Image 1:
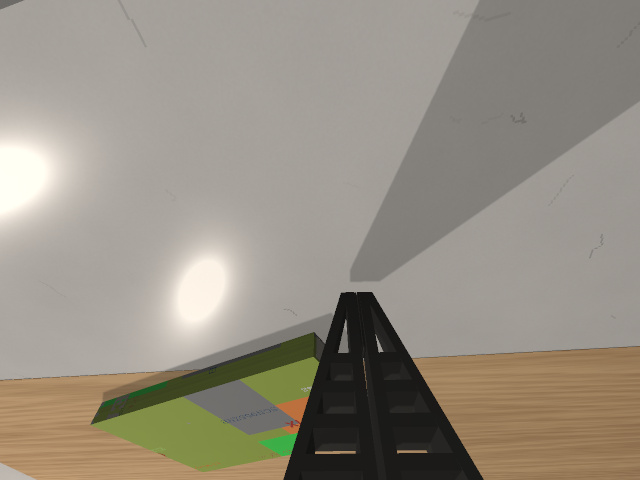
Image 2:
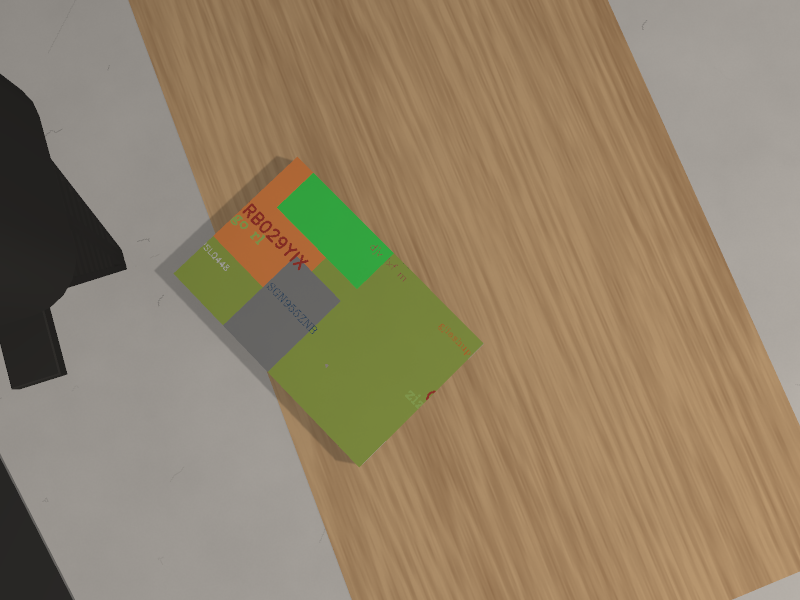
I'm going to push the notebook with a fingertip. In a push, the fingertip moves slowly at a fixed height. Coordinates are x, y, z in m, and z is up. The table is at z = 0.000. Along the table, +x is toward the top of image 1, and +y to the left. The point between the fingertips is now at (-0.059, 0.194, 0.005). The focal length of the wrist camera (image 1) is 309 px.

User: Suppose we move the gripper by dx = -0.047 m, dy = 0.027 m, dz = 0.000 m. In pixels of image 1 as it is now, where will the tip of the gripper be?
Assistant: (288, 368)

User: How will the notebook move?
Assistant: It slides along with almost no turn.

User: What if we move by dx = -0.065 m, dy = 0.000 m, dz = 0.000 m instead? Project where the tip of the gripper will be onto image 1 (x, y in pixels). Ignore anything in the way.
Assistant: (346, 388)

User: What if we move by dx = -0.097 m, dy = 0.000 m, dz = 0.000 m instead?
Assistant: (343, 417)
